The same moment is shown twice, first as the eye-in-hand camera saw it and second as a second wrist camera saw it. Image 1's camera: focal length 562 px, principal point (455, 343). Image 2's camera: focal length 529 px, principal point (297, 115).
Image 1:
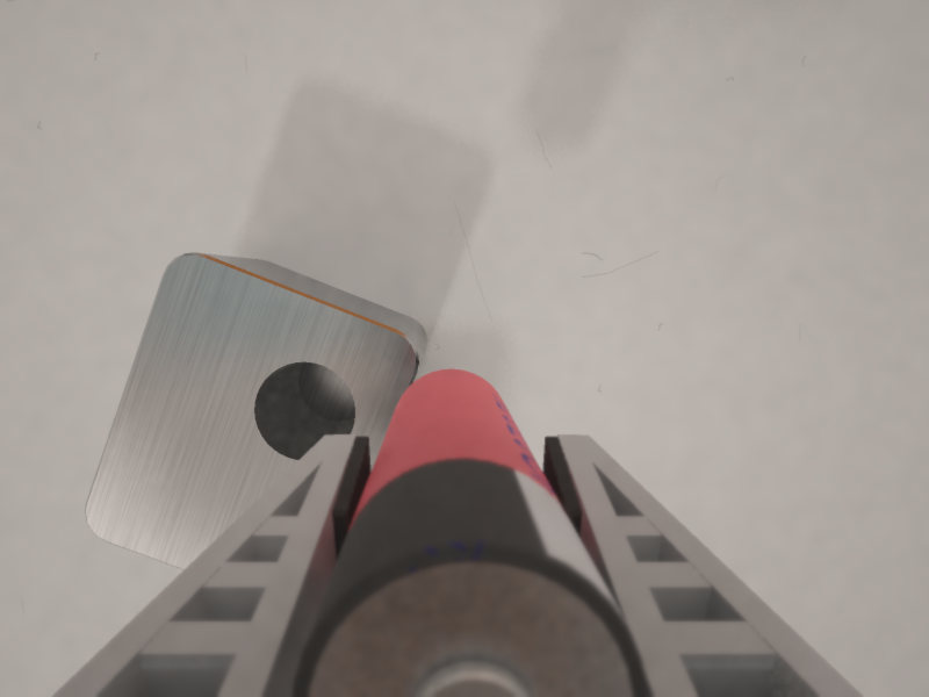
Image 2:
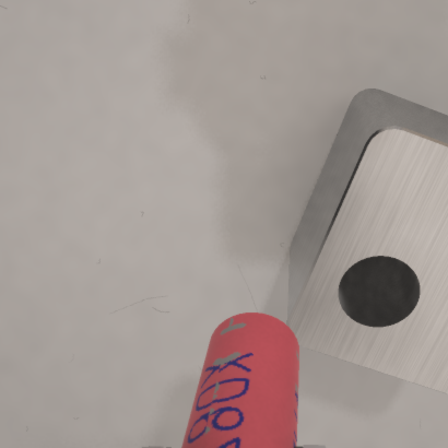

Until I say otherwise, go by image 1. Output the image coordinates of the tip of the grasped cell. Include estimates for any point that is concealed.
(450, 425)
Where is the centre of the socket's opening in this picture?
(304, 411)
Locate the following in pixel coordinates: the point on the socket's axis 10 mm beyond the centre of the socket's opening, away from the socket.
(291, 423)
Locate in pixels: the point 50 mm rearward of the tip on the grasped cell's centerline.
(460, 555)
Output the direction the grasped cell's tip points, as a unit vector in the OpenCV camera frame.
[-0.03, -0.10, 1.00]
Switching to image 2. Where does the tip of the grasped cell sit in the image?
(254, 349)
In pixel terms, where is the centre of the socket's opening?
(379, 292)
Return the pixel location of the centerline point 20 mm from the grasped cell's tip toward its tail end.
(243, 422)
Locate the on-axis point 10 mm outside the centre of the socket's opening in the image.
(384, 316)
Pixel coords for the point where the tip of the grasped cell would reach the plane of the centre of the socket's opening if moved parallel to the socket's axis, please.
(260, 299)
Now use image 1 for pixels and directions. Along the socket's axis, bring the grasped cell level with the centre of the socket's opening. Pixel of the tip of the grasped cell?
(451, 403)
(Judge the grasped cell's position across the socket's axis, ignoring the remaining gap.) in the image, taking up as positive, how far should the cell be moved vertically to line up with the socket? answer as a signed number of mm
-2 mm
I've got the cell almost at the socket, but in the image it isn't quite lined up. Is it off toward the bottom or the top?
top
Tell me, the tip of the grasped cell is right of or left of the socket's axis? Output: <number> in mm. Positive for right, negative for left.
32
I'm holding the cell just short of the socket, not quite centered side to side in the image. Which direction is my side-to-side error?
Rightward.
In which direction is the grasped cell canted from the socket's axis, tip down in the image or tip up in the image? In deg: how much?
Down, 1°
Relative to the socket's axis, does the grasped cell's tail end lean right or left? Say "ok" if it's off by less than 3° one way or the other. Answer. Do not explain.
ok
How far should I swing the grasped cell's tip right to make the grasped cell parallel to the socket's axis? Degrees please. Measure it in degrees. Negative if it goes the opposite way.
1
